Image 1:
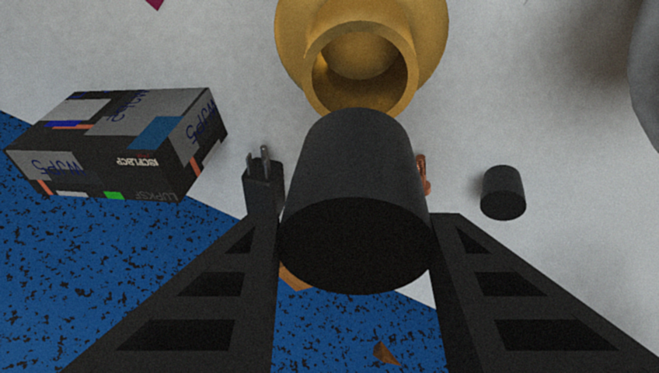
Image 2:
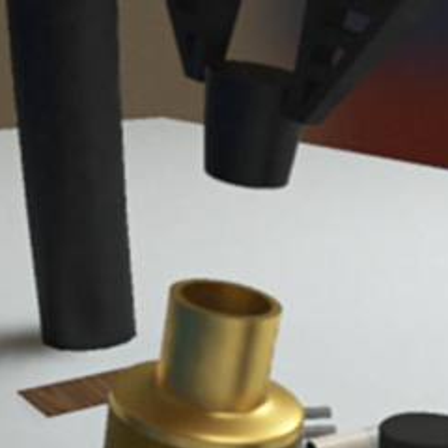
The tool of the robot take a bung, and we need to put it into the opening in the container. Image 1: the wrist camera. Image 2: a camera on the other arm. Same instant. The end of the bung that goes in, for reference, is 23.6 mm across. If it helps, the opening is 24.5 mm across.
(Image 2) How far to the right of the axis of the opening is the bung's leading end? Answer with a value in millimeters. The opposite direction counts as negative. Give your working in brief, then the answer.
Leading end at x=246, y=175, opening at x=226, y=298
Gap along the axis ≈ 32.0 mm
Pushed straight in, it lands at x=226, y=298
Its miss has a component of 0.5 px to the left
Scale that way ≈ 3.88 px/mm
Offset = 0.5 / 3.88 = 0.1 mm
Answer: -0.1
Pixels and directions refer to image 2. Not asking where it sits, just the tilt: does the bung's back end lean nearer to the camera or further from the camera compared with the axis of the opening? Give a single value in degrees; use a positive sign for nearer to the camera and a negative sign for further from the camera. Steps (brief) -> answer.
If it were straight, the bung would be seen about 78° from end-on
It's seen about 74° from end-on
Its back end leans 78 - 74 = 4° nearer to the camera, so its leading end points further from the camera
Answer: 4
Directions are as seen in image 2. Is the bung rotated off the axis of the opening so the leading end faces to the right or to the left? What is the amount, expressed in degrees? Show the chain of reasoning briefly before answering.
Leading end at x=246, y=175
20 mm back along its center line: x=256, y=92
If it were straight, that would be at x=260, y=92
The difference has a component of 3.5 px to the left
At about 4.27 px/mm, that's 3.5 / 4.27 = 0.8 mm
Its back end leans asin(0.8 / 20) = 2° that way, so its leading end points to the right
Answer: 2° right
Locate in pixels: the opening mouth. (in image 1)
x=359, y=79
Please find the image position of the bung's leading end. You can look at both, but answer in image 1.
x=356, y=151
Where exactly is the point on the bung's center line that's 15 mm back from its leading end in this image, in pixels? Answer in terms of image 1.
x=355, y=207
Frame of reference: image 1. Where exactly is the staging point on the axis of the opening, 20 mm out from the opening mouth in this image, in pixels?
x=358, y=120
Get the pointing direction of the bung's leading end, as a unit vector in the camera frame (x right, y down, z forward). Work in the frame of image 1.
[0.07, -0.69, 0.72]
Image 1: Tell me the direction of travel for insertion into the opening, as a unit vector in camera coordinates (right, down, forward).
[0.07, -0.63, 0.78]
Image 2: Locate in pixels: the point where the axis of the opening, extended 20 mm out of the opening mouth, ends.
x=239, y=223
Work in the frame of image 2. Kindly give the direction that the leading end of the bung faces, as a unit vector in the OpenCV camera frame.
[-0.18, 0.85, 0.50]
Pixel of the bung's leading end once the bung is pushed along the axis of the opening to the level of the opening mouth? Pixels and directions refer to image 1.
x=358, y=78
